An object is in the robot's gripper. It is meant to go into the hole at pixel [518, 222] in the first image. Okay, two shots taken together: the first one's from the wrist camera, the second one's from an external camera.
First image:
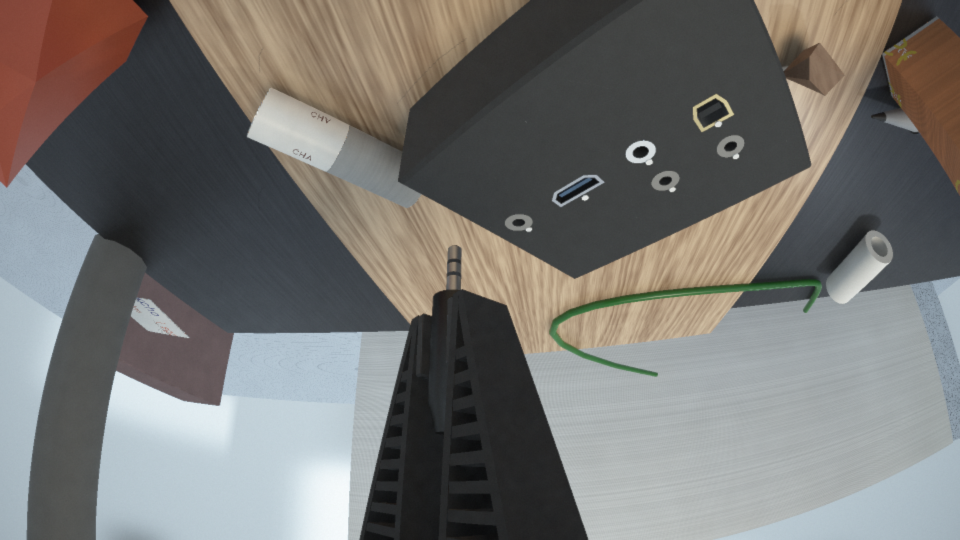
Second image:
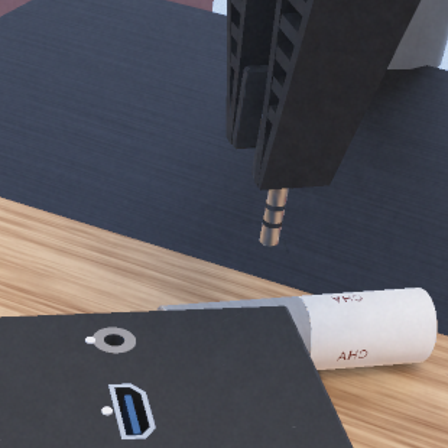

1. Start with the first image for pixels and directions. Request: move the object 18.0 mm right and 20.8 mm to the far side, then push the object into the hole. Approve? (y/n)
Yes. It's already straight, so go ahead.
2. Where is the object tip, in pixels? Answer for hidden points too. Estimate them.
(454, 247)
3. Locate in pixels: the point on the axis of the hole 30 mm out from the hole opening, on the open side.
(524, 308)
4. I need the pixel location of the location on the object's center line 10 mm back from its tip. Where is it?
(453, 283)
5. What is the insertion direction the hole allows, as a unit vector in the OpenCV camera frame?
[-0.01, -0.87, 0.50]
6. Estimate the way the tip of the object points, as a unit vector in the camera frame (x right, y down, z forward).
[0.00, -0.87, 0.49]
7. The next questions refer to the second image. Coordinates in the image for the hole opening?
(114, 340)
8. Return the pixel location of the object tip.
(268, 243)
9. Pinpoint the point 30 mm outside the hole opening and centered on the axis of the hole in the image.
(127, 209)
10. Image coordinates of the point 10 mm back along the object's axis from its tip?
(277, 196)
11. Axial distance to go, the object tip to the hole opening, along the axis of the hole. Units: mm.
22.6 mm
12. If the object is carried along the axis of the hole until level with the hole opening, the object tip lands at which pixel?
(249, 340)
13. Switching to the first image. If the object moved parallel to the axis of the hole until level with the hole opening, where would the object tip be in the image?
(457, 180)
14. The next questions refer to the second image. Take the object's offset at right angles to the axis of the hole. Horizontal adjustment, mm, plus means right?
-26.9 mm
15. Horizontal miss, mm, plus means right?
26.9 mm
